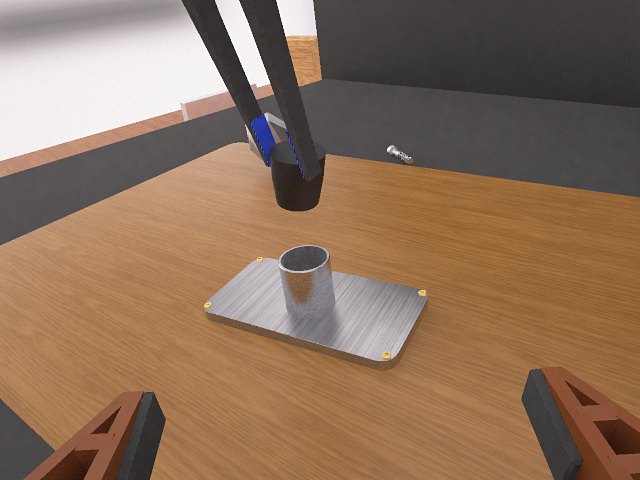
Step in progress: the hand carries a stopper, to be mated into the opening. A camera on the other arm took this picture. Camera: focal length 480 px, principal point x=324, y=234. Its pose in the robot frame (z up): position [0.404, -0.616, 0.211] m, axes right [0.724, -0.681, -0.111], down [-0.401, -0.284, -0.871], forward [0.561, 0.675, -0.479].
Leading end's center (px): x=297, y=200
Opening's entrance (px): x=303, y=258
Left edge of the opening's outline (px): x=280, y=261
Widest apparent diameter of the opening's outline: 47 px
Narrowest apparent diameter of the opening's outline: 24 px
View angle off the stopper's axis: 58.9 degrees
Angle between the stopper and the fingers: 18.7 degrees
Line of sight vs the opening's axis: 59.0 degrees
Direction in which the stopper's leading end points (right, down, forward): [-0.03, 0.82, 0.58]
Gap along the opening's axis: 0.0427 m
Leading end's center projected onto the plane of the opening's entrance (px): x=306, y=258

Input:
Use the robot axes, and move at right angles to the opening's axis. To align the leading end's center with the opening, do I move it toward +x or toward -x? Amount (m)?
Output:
-x, 0.0010 m

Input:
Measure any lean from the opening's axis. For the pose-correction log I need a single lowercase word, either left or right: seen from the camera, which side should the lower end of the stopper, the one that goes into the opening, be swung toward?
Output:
right

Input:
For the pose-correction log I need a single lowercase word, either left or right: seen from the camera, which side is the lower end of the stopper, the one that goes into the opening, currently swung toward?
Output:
left

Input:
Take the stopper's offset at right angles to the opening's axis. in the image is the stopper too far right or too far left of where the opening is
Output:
too far right

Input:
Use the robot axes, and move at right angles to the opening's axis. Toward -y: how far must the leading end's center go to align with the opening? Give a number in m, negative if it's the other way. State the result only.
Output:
-0.0018

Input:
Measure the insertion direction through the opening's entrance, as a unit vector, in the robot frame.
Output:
[0.00, 0.00, -1.00]

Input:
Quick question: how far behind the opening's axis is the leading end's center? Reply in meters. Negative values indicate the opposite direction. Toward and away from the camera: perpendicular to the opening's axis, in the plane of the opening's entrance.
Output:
-0.0009

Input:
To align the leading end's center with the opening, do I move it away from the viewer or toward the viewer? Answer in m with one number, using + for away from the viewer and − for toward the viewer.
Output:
0.0009

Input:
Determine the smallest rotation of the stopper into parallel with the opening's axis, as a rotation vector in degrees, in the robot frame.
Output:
[-10, -1, 0]

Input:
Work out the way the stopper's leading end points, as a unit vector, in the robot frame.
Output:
[-0.02, 0.18, -0.98]

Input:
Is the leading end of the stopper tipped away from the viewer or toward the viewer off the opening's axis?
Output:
Away
